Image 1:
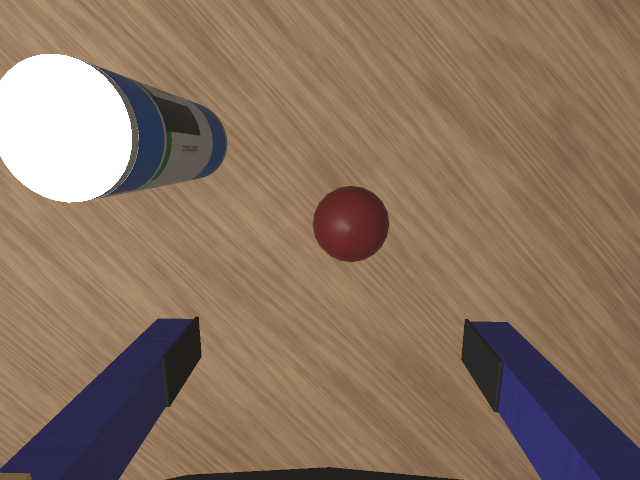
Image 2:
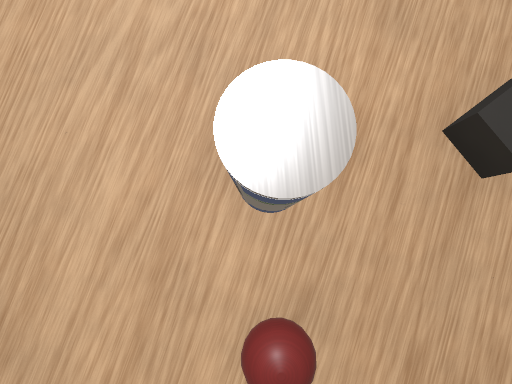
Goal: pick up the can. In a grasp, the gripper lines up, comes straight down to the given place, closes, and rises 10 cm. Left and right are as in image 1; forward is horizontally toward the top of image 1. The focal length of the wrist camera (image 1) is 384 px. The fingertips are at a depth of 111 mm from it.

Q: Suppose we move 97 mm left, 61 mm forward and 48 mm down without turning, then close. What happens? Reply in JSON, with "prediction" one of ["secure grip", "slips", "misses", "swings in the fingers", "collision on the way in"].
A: {"prediction": "secure grip"}

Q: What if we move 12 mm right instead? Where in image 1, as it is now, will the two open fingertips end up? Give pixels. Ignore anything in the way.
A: (241, 337) and (505, 340)

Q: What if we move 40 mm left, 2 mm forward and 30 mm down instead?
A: (120, 292) and (325, 293)
